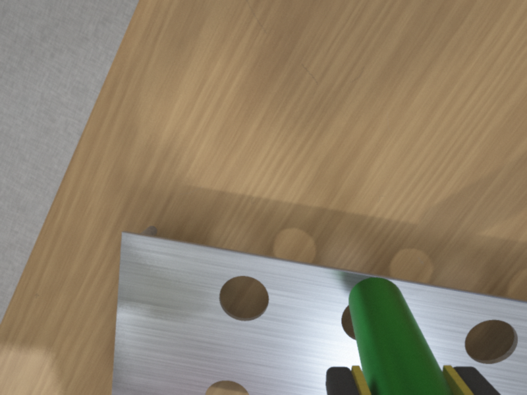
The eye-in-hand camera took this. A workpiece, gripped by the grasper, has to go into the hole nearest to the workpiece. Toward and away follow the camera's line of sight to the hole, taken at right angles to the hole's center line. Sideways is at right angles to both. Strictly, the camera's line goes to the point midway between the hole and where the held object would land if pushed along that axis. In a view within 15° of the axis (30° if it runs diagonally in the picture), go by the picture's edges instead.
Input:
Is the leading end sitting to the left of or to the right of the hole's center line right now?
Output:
Right
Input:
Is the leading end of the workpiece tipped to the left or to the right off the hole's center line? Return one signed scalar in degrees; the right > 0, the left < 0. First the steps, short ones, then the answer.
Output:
Leading end at [375, 301]
30 mm back along its center line: [393, 354]
If it were straight, that would be at [402, 354]
The difference has a component of 7.6 px to the left
At about 3.35 px/mm, that's 7.6 / 3.35 = 2.3 mm
Its back end leans asin(2.3 / 30) = 4° that way, so its leading end points to the right
=> +4
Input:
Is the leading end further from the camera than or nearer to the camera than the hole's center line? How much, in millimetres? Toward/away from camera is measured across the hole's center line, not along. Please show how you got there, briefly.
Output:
Leading end at [375, 301], hole at [366, 320]
Gap along the axis ≈ 8.6 mm
Pushed straight in, it lands at [369, 290]
Its miss has a component of 26.7 px nearer to the camera
Scale that way ≈ 2.15 px/mm
Offset = 26.7 / 2.15 = 12.4 mm
=> Nearer, 12.4 mm
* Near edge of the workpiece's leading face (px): [365, 279]
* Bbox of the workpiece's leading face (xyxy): [348, 277, 403, 324]
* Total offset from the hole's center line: 14.0 mm
